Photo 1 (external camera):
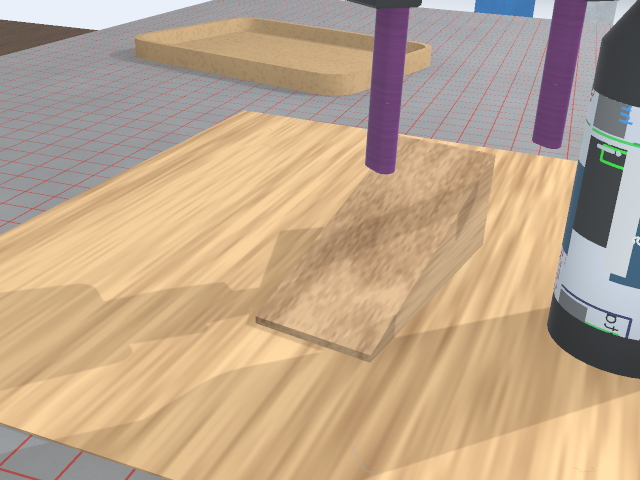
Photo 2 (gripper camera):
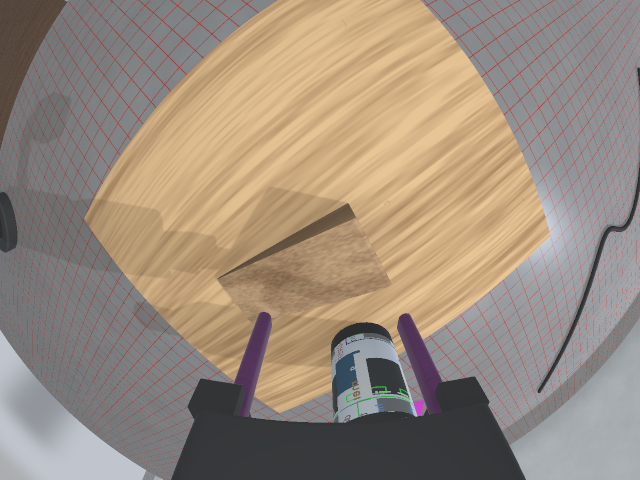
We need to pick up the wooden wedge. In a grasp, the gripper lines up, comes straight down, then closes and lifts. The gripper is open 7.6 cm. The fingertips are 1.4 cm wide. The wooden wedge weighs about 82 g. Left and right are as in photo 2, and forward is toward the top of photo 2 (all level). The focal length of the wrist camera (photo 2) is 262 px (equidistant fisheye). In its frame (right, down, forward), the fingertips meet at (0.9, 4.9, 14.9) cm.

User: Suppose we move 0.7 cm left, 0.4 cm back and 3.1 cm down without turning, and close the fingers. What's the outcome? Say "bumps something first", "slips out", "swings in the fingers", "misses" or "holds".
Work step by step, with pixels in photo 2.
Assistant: Open fingertips: (269, 300) and (376, 301)
Their height above the table: 2.4 cm
Way in: clear.
The fingers overlap it by 0.9 cm from their tips.
They meet a corner or a slope.
That's too steep for friction to hold.
Answer: slips out

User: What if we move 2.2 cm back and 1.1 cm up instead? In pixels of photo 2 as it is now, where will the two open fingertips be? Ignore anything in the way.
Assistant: (272, 360) and (396, 360)

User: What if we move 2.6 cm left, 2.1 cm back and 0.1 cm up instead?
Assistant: (235, 344) and (352, 349)

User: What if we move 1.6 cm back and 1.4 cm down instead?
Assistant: (277, 328) and (389, 329)
